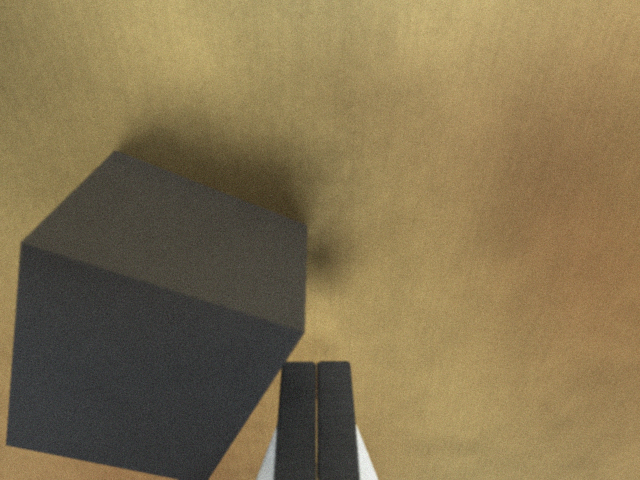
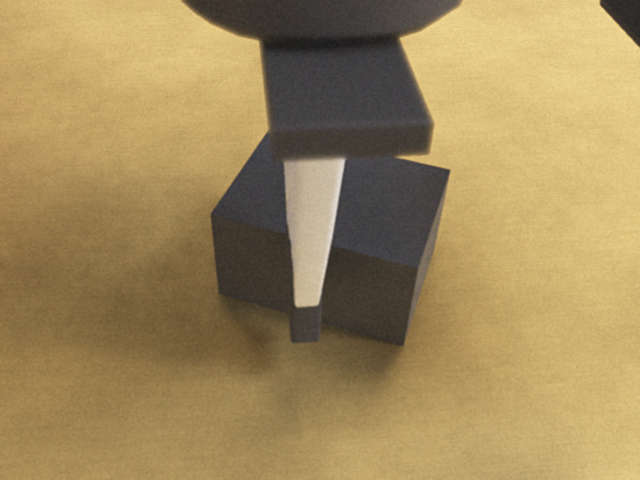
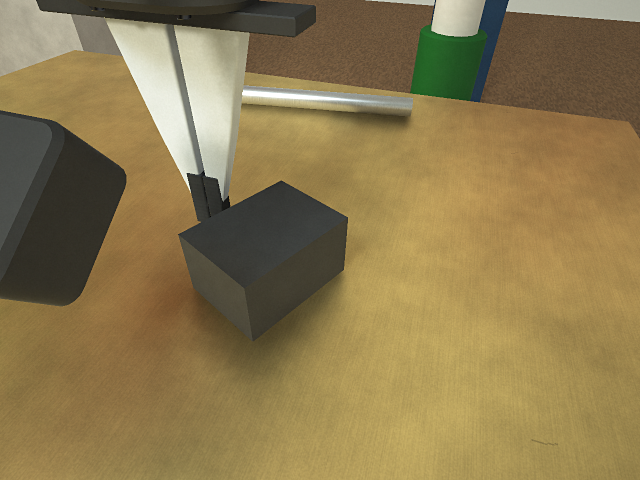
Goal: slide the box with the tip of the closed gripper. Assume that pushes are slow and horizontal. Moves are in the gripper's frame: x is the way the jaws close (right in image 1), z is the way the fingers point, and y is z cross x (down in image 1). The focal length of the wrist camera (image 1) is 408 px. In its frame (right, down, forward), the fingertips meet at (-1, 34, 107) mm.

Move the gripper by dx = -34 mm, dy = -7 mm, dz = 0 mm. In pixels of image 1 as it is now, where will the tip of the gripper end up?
(180, 353)

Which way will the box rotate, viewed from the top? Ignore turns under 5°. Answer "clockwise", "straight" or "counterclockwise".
clockwise
